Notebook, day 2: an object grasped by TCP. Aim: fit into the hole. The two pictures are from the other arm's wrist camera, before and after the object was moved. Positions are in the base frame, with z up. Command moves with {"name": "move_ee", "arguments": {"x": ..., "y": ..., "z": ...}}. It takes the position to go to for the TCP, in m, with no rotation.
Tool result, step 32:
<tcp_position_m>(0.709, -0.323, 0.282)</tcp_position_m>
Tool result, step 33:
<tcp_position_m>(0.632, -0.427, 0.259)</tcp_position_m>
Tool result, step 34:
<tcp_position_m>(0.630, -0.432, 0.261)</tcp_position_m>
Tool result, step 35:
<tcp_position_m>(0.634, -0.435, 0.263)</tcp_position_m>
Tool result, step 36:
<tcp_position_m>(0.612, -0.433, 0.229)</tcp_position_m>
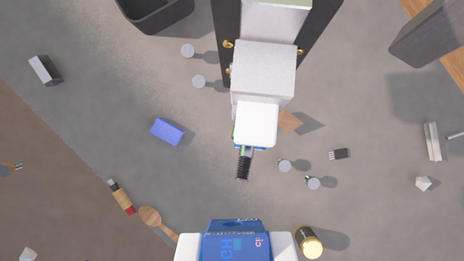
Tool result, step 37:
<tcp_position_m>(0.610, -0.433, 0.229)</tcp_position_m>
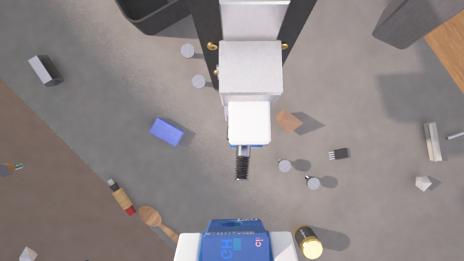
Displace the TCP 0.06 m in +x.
{"name": "move_ee", "arguments": {"x": 0.670, "y": -0.433, "z": 0.229}}
